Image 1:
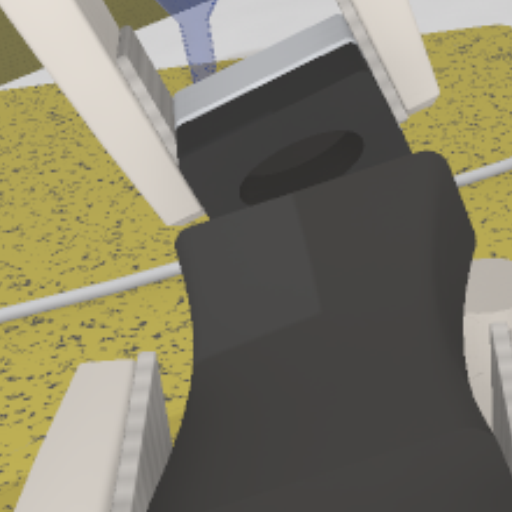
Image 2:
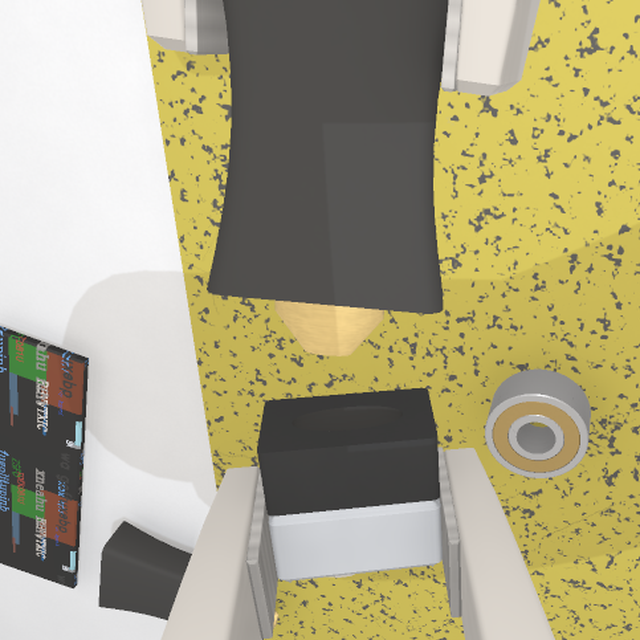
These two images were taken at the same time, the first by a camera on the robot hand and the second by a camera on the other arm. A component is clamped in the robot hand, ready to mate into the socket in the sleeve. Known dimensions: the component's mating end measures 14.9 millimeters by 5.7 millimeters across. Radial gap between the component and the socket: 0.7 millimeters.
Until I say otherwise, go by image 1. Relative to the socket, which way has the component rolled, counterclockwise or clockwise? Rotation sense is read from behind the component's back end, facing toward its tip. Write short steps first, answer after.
Across its tip, its midline runs from (300, 209) to (353, 191)
Matched to the socket, that would run from (302, 211) to (352, 189)
So it's rolled about 5° clockwise
Final answer: clockwise
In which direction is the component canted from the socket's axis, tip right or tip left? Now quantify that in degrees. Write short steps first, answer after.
Tip at (327, 200)
50 mm back along its center line: (333, 490)
If it were straight, that would be at (399, 447)
The difference has a component of 75.2 px left
At about 12.09 px/mm, that's 75.2 / 12.09 = 6.2 mm
Its back end leans asin(6.2 / 50) = 7° that way, so its tip points right
Final answer: right, 7°
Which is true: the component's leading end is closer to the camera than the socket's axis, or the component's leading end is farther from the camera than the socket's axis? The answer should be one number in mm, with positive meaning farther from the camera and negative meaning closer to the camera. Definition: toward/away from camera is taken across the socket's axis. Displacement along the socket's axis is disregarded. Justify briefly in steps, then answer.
Image 1: tip at (327, 200), socket at (301, 169)
Image 2: tip at (328, 352), socket at (347, 418)
Let g be the gap along the axis, d the offset away from image 1's camera, and s the offset to the right in image 1
s ≈ 1.8 mm
In image 1 it looks 4.1 mm out along the axis: 0.41 g + 0.91 d - 0.01 s = 4.1
In image 2 it looks 9.5 mm out along the axis: 0.88 g + 0.46 d + 0.12 s = 9.5
Solving: g = 10.7 mm, d = -0.3 mm
Final answer: -0.3
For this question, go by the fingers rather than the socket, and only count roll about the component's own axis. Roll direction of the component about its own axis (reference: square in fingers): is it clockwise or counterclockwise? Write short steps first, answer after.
Across its tip, its midline runs from (300, 209) to (353, 191)
Square in the fingers, that would run from (299, 202) to (354, 198)
So it's rolled about 16° counterclockwise
Final answer: counterclockwise
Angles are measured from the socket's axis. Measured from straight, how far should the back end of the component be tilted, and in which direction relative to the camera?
3°, toward the camera
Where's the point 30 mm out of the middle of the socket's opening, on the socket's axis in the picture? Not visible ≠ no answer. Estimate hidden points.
(333, 285)
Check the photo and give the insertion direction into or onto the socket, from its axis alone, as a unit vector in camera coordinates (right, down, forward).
[-0.26, -0.43, 0.86]
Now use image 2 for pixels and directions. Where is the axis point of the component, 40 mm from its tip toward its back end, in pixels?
(340, 46)
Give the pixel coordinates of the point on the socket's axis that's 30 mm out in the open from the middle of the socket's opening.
(327, 217)
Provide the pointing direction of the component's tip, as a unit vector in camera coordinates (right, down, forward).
[-0.12, 0.90, 0.42]
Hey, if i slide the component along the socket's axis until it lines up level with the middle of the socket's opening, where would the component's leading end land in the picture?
(335, 418)
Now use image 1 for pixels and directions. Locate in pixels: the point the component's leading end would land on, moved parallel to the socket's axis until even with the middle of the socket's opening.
(316, 163)
